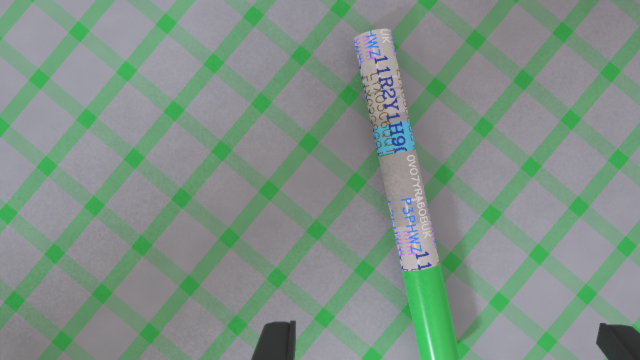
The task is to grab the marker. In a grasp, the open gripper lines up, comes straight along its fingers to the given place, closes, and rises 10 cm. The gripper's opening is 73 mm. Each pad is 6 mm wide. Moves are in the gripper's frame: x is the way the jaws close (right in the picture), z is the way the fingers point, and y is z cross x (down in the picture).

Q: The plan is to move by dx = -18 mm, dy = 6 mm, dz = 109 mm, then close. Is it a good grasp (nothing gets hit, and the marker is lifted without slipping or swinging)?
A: Yes

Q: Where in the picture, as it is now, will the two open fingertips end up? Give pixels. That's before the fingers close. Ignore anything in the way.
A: (266, 191) and (437, 192)

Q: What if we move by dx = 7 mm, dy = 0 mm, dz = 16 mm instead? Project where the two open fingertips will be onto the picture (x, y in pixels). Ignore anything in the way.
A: (325, 295) and (597, 297)

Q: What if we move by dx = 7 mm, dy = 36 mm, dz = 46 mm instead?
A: (324, 340) and (538, 342)

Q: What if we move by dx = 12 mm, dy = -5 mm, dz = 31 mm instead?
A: (341, 252) and (592, 254)

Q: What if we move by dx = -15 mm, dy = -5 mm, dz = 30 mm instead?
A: (248, 253) and (500, 255)
